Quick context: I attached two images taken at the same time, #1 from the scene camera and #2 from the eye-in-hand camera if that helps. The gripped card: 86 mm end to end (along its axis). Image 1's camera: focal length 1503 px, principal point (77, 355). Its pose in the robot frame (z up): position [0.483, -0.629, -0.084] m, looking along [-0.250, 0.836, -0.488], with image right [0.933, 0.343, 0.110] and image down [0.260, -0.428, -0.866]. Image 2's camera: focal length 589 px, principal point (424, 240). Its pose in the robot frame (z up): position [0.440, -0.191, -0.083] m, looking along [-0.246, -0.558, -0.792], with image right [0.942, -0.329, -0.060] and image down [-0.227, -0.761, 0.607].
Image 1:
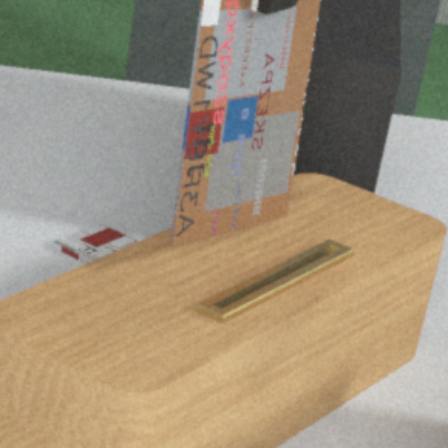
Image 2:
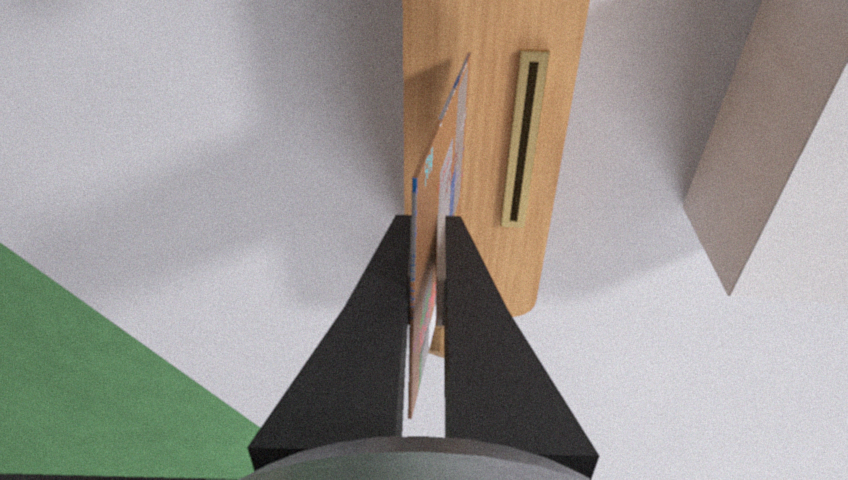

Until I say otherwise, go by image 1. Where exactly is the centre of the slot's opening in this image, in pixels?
(279, 274)
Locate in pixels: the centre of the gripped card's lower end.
(231, 230)
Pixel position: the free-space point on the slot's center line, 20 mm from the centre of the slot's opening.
(293, 203)
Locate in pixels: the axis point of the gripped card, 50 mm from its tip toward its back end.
(258, 38)
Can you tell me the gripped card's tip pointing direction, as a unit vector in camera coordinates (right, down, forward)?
[-0.10, 0.93, 0.34]
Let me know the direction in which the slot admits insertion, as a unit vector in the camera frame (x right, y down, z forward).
[-0.11, 0.87, 0.49]
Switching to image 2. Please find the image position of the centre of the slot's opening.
(522, 149)
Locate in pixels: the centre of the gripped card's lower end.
(463, 142)
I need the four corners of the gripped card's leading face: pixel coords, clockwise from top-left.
(467, 57), (470, 57), (460, 217), (457, 216)
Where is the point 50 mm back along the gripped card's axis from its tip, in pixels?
(440, 220)
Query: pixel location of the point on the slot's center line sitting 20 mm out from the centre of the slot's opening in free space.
(527, 182)
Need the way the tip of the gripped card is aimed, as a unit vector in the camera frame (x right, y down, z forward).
[0.17, -0.50, 0.85]
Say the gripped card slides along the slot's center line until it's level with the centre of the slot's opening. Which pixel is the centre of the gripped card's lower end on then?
(463, 136)
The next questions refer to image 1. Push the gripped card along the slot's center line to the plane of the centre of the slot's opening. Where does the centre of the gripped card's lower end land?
(228, 245)
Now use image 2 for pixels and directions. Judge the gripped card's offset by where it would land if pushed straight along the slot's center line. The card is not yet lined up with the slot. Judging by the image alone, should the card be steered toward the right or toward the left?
Toward the right
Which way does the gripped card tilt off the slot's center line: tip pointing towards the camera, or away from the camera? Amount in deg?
away, 8°
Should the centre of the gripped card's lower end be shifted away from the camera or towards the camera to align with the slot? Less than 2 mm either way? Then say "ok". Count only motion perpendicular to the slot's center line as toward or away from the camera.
away
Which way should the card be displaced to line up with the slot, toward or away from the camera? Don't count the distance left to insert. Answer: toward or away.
away
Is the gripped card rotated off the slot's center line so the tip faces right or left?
right
